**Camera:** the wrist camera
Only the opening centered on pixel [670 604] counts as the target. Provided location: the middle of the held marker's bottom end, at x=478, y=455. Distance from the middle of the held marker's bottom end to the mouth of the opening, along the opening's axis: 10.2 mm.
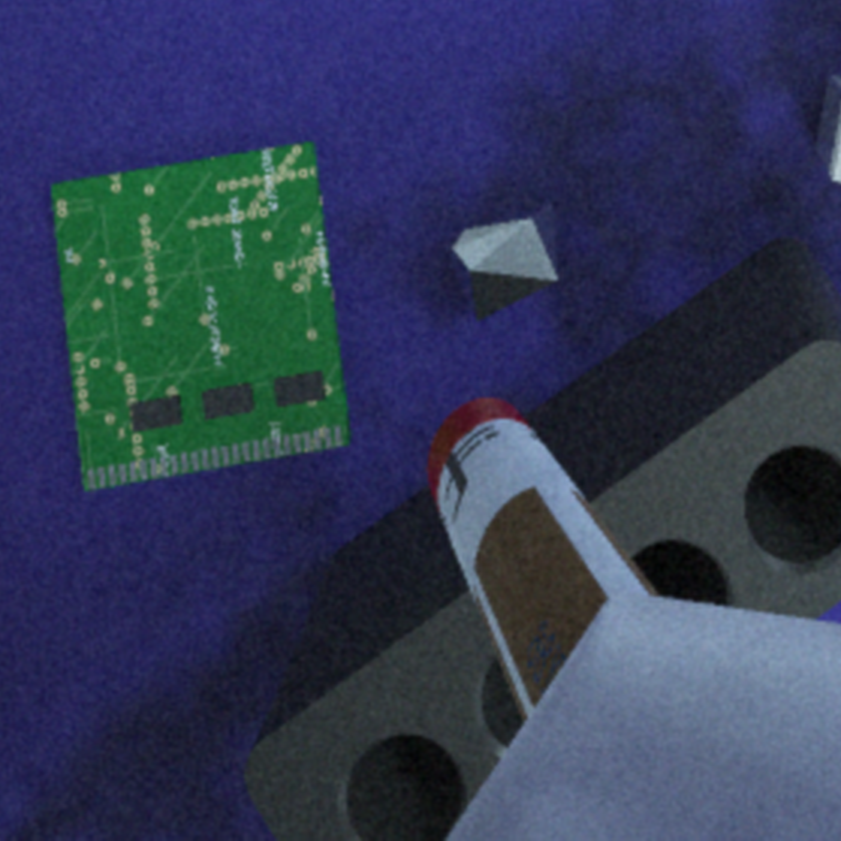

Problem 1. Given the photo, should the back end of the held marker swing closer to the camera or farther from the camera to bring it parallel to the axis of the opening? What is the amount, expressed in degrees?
16 degrees farther

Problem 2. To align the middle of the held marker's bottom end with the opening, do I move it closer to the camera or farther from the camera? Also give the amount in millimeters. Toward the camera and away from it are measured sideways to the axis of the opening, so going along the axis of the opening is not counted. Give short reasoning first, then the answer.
Leading end at x=478, y=455, opening at x=670, y=604
Gap along the axis ≈ 10.2 mm
Pushed straight in, it lands at x=488, y=414
Its miss has a component of 180.3 px closer to the camera
Scale that way ≈ 6.53 px/mm
Offset = 180.3 / 6.53 = 27.6 mm
So: 27.6 mm farther

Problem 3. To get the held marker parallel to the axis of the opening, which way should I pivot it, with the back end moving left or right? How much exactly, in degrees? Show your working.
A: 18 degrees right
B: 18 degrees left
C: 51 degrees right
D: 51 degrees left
Leading end at x=478, y=455
50 mm back along its center line: x=567, y=612
If it were straight, that would be at x=402, y=773
The difference has a component of 149.3 px right
At about 9.75 px/mm, that's 149.3 / 9.75 = 15.3 mm
Its back end leans asin(15.3 / 50) = 18° that way, so its leading end points left
So: B
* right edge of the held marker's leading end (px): x=522, y=452
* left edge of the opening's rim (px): x=614, y=601
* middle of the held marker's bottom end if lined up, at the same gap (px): x=673, y=658
